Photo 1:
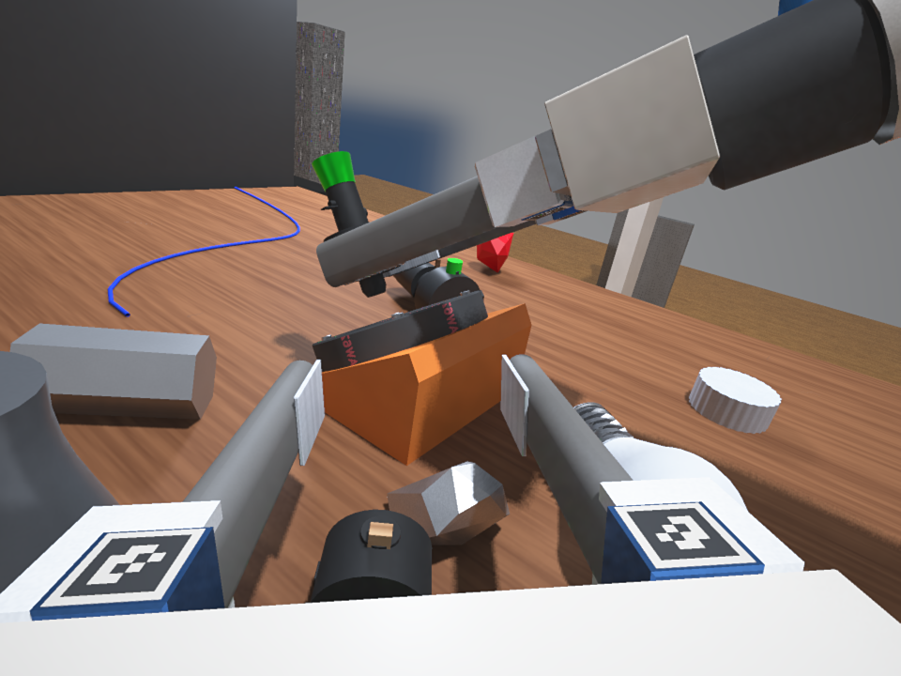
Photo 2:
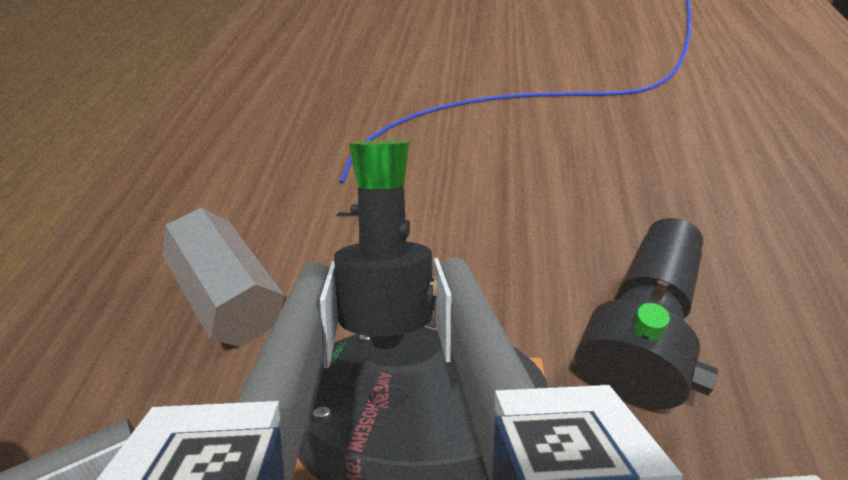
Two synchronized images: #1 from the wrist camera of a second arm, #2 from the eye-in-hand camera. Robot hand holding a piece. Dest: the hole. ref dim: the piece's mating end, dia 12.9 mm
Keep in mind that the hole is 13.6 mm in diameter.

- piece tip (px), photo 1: (376, 294)
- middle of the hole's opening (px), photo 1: (404, 314)
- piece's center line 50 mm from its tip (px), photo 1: (344, 200)
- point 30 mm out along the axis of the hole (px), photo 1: (386, 257)
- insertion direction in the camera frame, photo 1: [0.30, 0.95, 0.09]
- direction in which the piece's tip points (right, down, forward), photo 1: [0.31, 0.95, 0.10]
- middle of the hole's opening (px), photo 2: (389, 396)
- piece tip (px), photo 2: (386, 342)
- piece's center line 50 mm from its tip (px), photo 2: (381, 205)
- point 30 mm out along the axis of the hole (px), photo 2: (387, 314)
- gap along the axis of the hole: 13.9 mm
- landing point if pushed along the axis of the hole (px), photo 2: (387, 377)
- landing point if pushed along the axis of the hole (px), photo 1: (385, 320)
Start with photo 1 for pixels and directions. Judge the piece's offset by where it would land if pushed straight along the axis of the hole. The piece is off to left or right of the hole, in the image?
Left
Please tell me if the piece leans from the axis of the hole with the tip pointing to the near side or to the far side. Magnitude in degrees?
far side, 1 deg
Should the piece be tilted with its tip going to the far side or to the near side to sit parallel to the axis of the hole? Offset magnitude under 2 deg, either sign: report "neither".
neither
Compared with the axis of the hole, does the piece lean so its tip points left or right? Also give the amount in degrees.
0 deg
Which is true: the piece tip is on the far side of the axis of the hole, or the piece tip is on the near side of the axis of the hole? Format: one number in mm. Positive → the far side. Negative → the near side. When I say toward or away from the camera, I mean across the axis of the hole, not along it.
6.2
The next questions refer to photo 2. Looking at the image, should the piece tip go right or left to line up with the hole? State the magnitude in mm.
right, 0.4 mm
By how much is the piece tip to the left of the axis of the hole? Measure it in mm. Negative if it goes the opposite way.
0.4
